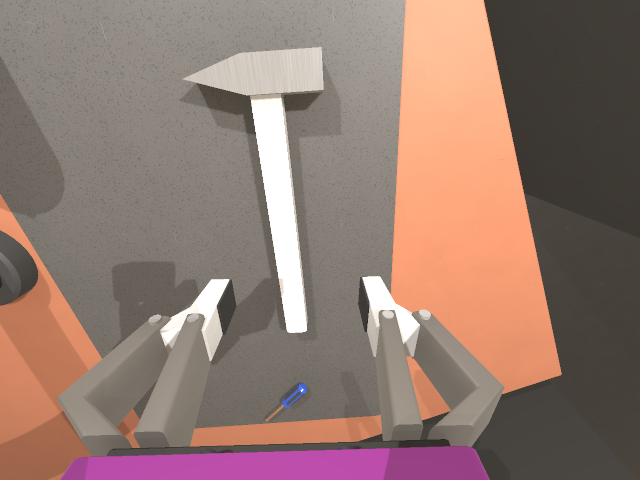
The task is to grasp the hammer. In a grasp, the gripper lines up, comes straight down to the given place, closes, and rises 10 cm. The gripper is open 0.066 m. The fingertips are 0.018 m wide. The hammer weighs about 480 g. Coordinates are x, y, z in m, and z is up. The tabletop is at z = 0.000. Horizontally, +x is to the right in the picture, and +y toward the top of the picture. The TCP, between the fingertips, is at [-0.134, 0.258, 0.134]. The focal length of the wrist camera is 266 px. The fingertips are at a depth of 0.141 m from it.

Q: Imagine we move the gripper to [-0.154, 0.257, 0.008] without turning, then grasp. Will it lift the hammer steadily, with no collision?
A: No.

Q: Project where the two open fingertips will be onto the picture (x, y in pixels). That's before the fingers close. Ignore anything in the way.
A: [248, 212] and [317, 211]
